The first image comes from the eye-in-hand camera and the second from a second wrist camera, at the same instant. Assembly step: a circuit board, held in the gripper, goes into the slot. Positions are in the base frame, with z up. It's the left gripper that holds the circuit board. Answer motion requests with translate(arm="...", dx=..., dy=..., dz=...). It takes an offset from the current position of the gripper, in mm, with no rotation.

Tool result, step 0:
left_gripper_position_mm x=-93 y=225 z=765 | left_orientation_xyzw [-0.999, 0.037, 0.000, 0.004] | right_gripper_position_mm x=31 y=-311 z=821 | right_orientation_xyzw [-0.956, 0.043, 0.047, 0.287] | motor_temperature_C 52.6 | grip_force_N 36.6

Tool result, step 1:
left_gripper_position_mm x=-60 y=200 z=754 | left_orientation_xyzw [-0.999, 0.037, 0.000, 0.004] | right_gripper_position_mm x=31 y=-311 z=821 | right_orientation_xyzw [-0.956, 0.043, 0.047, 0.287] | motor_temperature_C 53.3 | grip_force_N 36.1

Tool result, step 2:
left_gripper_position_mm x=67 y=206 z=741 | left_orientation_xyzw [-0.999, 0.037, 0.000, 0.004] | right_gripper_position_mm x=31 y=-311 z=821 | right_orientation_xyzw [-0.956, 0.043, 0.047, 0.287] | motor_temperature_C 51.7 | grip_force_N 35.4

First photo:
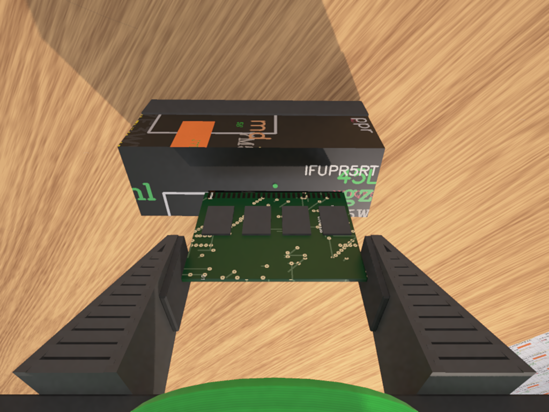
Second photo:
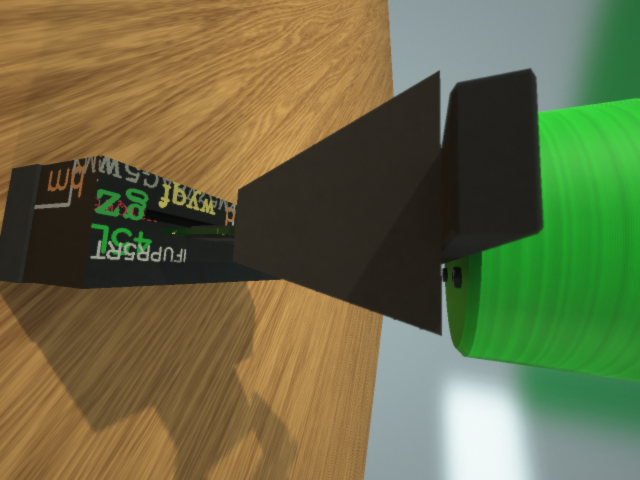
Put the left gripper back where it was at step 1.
translate(arm="left", dx=-127, dy=-6, dz=13)
